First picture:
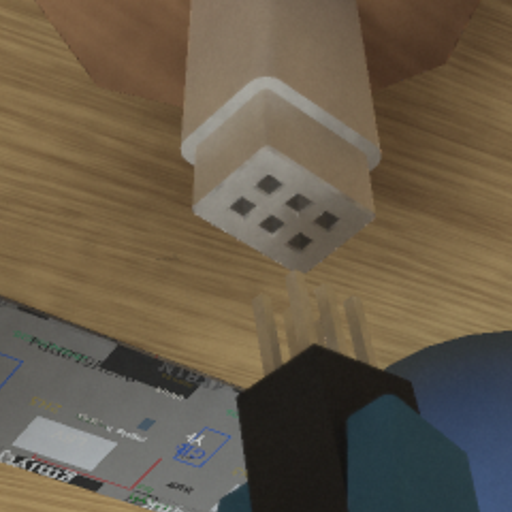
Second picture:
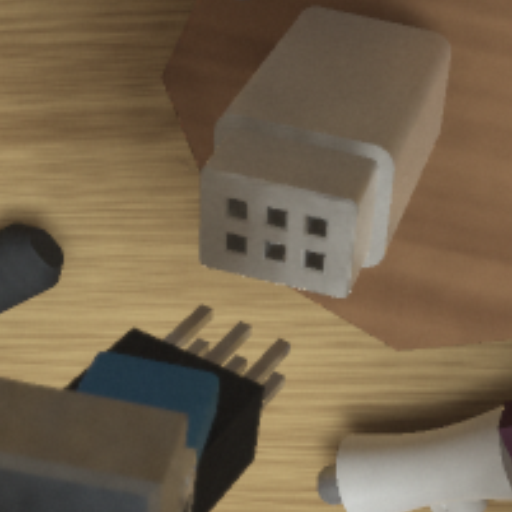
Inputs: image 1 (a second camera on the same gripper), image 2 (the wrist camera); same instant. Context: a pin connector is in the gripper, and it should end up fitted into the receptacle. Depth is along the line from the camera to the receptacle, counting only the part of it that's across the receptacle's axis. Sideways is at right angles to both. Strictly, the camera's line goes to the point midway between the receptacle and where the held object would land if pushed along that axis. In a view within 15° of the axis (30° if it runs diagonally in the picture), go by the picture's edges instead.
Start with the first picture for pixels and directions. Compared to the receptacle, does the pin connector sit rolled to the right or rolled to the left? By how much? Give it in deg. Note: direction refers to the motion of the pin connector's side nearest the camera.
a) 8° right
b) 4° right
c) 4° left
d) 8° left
b
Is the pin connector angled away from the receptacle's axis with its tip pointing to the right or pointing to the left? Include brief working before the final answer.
Tip at (307,299)
20 mm back along its center line: (346,485)
If it were straight, that would be at (318,474)
The difference has a component of 27.2 px to the right
At about 10.18 px/mm, that's 27.2 / 10.18 = 2.7 mm
Its back end leans asin(2.7 / 20) = 8° that way, so its tip points to the left
Answer: Left
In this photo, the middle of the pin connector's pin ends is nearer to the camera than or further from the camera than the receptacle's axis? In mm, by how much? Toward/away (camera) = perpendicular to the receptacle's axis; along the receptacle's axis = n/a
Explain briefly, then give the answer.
The first picture: tip at (307,299), receptacle at (285,215)
The second picture: tip at (243,345), receptacle at (275,236)
Let g be the gap along the axis, d the offset away from the first picture's camera, and s the offset to the right in the first picture
s ≈ 2.1 mm
In the first picture it looks 9.2 mm out along the axis: 0.74 g + 0.68 d - 0.01 s = 9.2
In the second picture it looks 3.2 mm across the axis (right is positive): -0.93 d - 0.38 s = 3.2
Solving: g = 16.4 mm, d = -4.3 mm
Answer: Nearer, 4.3 mm
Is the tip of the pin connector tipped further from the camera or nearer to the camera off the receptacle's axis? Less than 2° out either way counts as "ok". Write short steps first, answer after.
If it were straight, the pin connector would be seen about 52° from end-on
It's seen about 60° from end-on
Its back end leans 60 - 52 = 8° further from the camera, so its tip points nearer to the camera
Answer: Nearer
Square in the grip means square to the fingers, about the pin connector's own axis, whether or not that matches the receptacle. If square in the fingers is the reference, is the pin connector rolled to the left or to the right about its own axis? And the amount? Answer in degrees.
0°
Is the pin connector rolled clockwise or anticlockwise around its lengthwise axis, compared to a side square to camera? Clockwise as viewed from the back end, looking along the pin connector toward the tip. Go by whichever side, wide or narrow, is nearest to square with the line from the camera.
Anticlockwise
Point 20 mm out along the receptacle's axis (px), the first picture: (291,353)
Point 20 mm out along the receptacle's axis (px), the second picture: (220,328)
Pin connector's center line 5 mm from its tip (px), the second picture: (220,368)
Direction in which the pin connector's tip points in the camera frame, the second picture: [0.36, -0.52, 0.77]
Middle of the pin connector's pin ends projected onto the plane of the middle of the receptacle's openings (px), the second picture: (285,269)
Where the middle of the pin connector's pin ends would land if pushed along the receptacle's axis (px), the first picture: (300,189)
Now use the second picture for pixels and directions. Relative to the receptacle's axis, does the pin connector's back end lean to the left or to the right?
Left
